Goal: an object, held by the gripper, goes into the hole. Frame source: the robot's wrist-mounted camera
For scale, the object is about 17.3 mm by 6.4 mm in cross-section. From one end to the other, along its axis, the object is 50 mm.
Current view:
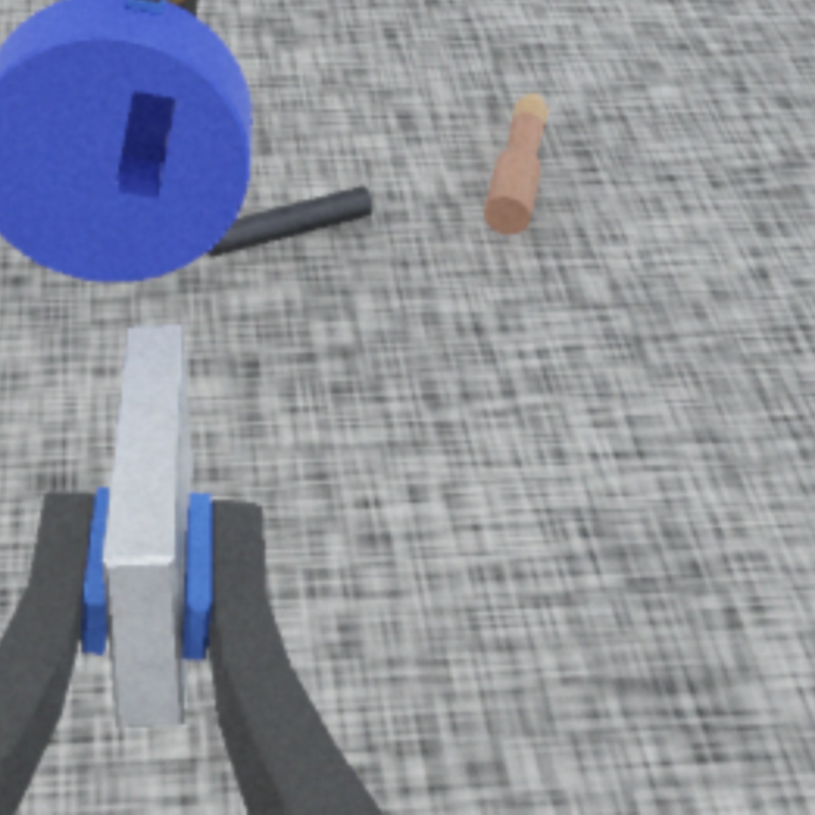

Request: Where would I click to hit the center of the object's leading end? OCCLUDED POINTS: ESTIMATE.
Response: x=160, y=393
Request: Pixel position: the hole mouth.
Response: x=145, y=145
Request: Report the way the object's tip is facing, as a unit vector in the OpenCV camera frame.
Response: [-0.01, -0.27, 0.96]
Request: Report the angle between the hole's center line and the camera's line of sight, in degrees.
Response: 28.9°
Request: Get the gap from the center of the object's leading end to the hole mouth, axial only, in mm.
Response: 66 mm
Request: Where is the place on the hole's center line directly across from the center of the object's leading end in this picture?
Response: x=104, y=416
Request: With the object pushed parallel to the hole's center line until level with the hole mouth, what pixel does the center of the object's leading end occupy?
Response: x=188, y=126
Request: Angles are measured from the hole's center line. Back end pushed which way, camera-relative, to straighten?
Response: Away from the camera.
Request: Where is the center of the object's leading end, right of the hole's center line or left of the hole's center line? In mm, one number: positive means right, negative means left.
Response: 6
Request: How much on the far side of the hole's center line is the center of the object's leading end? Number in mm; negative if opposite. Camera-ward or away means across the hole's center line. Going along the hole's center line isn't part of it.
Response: -4
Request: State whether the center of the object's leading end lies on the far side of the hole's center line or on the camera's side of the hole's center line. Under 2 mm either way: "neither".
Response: Camera's side
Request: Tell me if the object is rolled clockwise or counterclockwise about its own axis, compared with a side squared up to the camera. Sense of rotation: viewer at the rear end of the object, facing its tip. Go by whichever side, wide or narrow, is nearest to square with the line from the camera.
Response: Counterclockwise
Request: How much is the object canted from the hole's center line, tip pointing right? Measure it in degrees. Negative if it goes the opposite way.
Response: -0.9
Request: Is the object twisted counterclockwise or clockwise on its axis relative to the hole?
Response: Counterclockwise
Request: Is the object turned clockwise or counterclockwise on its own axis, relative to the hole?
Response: Counterclockwise
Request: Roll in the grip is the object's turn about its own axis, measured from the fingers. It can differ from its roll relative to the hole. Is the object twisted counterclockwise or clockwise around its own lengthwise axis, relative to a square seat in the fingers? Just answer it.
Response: Counterclockwise
